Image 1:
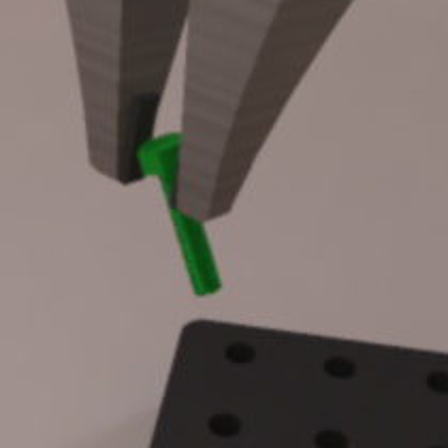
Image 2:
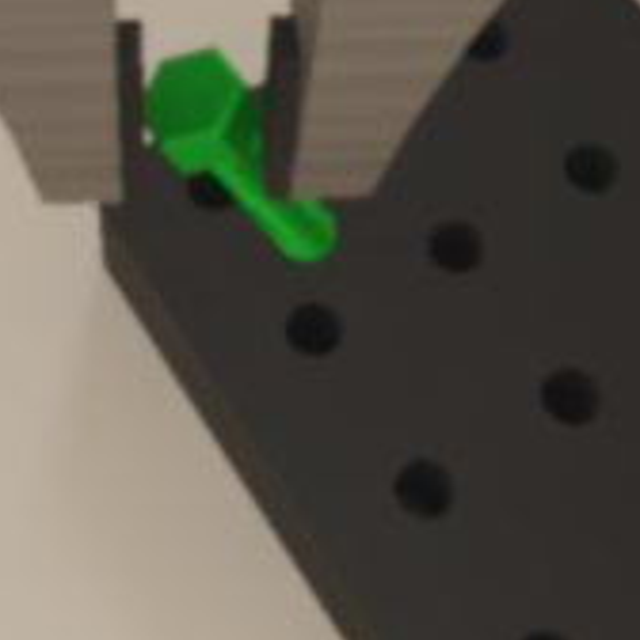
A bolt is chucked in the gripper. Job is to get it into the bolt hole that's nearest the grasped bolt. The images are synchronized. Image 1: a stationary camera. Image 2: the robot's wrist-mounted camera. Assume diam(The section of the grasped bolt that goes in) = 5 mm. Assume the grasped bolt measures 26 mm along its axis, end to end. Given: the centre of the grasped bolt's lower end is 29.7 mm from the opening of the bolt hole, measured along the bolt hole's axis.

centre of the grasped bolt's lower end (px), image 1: [208, 290]
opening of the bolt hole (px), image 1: [225, 425]
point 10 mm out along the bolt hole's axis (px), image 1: [227, 382]
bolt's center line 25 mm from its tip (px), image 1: [164, 147]
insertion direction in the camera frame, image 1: [0.03, 0.83, 0.56]
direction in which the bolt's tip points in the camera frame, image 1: [0.30, 0.92, 0.24]
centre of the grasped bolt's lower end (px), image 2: [310, 235]
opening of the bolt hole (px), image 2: [314, 329]
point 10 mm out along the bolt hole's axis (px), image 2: [323, 294]
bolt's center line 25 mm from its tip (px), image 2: [194, 102]
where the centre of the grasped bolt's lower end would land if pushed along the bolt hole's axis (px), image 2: [283, 351]
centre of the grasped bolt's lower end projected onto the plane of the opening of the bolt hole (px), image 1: [202, 423]
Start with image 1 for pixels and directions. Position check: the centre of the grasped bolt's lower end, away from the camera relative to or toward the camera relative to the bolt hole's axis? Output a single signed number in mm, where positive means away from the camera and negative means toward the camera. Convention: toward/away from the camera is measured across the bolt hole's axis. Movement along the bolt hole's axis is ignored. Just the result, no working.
0
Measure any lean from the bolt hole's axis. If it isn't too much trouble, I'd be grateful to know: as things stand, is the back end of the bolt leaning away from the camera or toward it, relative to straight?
Away
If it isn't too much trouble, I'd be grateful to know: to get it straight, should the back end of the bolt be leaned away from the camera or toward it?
Toward
